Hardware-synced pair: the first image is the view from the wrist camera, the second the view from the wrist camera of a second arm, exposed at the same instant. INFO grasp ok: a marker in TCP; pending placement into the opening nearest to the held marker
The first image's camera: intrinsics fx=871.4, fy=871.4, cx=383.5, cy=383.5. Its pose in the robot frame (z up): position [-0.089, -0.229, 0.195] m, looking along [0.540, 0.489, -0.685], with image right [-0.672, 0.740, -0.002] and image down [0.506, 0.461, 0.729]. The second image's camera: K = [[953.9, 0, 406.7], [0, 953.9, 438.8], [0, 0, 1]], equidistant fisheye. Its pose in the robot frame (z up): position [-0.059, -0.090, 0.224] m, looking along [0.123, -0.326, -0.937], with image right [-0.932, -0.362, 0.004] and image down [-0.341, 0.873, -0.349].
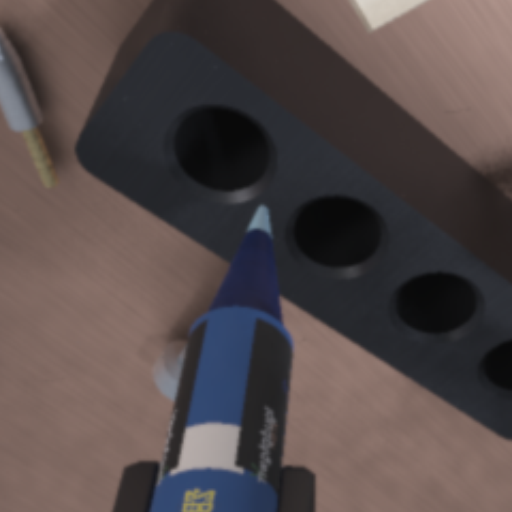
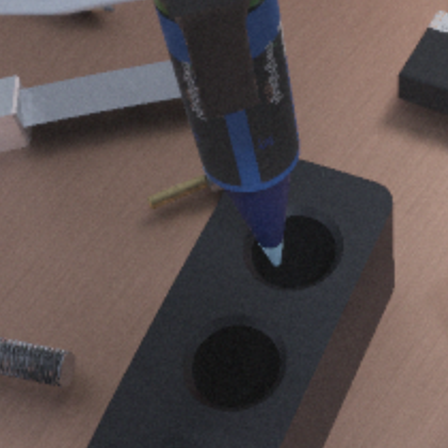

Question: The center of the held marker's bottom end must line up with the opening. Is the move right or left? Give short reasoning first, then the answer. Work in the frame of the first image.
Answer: Leading end at (262,209), opening at (220,156)
Gap along the axis ≈ 10.7 mm
Pushed straight in, it lands at (267,179)
Its miss has a component of 50.7 px right
Scale that way ≈ 4.95 px/mm
Offset = 50.7 / 4.95 = 10.2 mm
Answer: left
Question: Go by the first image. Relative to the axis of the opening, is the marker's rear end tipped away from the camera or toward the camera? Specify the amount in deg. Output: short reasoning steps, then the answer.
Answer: If it were straight, the marker would be seen about 36° from end-on
It's seen about 36° from end-on
Its rear end leans 36 - 36 = 0°
Answer: 0 deg
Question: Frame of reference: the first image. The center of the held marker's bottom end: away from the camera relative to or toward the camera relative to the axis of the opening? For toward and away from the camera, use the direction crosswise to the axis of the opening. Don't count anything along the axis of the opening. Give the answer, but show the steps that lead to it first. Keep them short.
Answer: The first image: leading end at (262,209), opening at (220,156)
The second image: leading end at (276,262), opening at (292,246)
Let g be the gap along the axis, d the offset away from the first image's camera, and s the offset to the right in the first image
s ≈ 10.3 mm
In the first image it looks 7.8 mm out along the axis: 0.55 g + 0.83 d - 0.04 s = 7.8
In the second image it looks -4.1 mm across the axis (right is positive): -0.99 d - 0.13 s = -4.1
Solving: g = 10.7 mm, d = 2.8 mm
Answer: away
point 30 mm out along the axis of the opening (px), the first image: (199,247)
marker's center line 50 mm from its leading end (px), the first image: (233,394)
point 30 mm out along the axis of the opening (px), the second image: (277,168)
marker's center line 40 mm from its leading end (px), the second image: (249,147)
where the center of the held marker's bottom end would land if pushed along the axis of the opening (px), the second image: (281,286)
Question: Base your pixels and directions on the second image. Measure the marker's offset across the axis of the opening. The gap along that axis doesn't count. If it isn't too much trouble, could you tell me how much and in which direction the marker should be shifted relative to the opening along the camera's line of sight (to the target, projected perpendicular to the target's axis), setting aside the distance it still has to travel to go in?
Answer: 9.7 mm away from the camera
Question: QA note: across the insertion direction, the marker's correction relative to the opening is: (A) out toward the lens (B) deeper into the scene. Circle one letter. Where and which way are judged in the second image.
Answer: B
